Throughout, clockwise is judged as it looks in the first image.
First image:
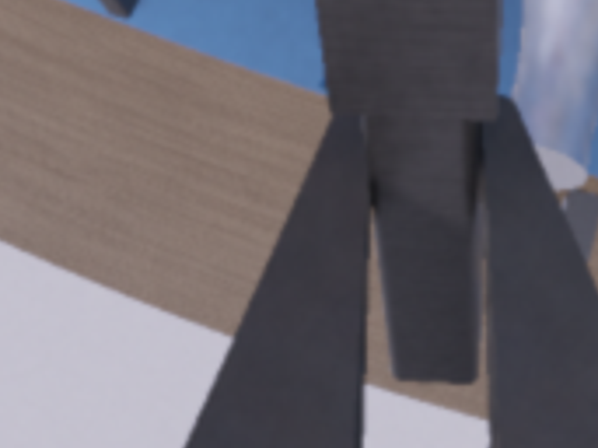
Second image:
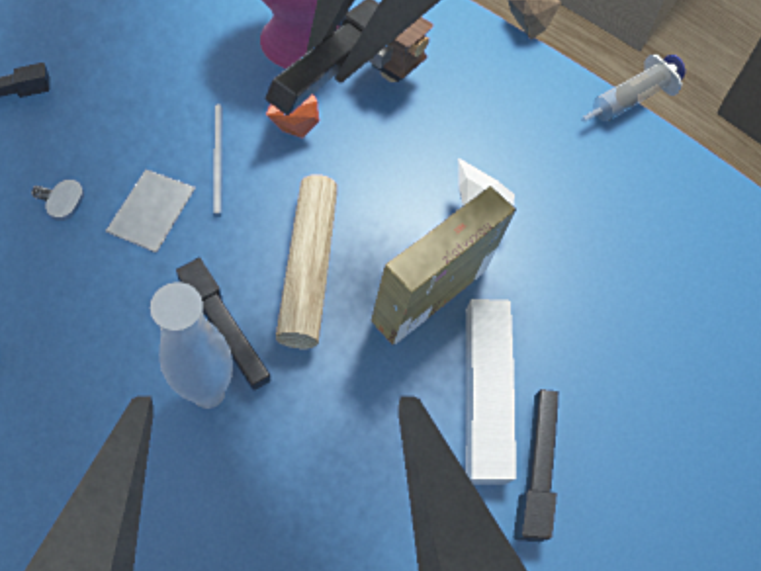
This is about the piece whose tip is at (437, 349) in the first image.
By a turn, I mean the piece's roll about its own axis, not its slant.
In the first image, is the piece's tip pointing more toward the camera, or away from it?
away
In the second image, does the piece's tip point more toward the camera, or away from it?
toward
